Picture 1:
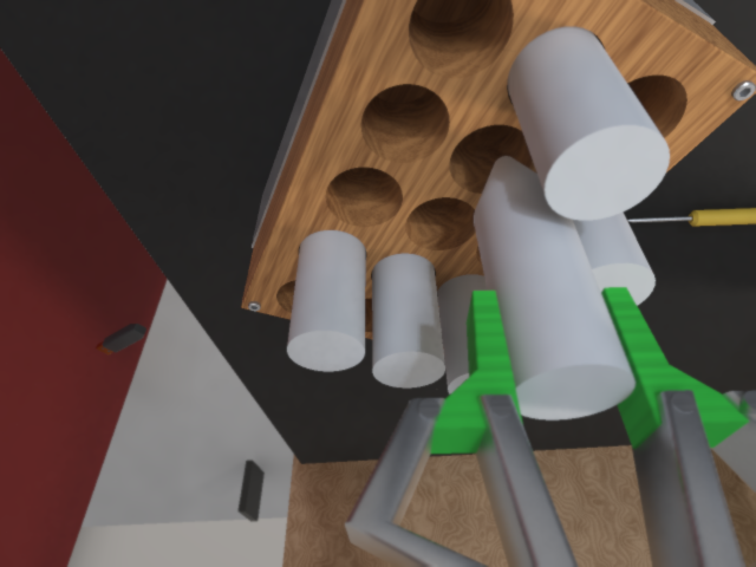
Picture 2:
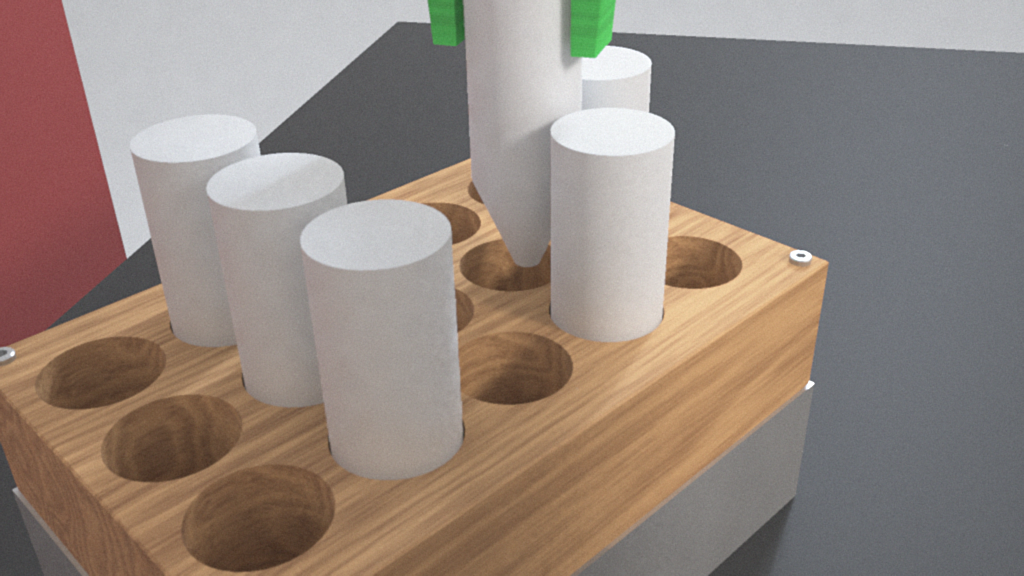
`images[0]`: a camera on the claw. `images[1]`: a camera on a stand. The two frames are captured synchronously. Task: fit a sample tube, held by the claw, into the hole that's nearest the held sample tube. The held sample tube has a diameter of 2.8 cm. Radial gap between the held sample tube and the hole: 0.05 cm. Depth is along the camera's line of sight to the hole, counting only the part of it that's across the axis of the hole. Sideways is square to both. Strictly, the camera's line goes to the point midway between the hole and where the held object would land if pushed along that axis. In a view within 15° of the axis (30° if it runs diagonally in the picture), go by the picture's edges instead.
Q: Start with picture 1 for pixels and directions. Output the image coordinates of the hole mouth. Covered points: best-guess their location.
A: (490,161)

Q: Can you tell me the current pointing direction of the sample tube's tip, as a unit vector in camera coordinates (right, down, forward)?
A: [-0.01, -0.77, 0.64]

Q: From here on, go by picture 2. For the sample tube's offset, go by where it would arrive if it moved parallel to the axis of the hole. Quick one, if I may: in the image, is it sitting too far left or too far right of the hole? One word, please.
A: right

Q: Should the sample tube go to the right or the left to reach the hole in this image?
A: The left

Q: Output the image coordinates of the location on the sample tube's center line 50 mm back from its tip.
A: (524,82)

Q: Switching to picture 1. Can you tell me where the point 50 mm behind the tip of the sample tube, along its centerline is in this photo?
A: (535,273)

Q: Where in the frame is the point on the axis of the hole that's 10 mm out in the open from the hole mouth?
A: (495,179)

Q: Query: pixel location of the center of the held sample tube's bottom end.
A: (504,164)

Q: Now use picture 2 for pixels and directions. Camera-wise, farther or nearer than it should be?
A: Nearer

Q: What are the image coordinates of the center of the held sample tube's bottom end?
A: (527,260)

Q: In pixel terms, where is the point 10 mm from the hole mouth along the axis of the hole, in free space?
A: (511,231)

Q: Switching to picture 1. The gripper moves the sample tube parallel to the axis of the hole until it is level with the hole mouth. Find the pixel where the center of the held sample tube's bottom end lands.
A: (503,161)

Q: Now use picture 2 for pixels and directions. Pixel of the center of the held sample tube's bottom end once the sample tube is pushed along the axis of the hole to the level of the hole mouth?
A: (527,266)

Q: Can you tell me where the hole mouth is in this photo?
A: (512,263)

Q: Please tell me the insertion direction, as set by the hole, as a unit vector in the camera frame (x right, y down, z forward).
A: [0.02, 0.86, 0.52]

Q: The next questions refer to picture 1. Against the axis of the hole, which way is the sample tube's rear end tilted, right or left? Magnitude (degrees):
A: 0°

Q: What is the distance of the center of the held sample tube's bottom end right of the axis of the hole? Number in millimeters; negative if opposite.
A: 4

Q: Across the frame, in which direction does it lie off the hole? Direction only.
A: right
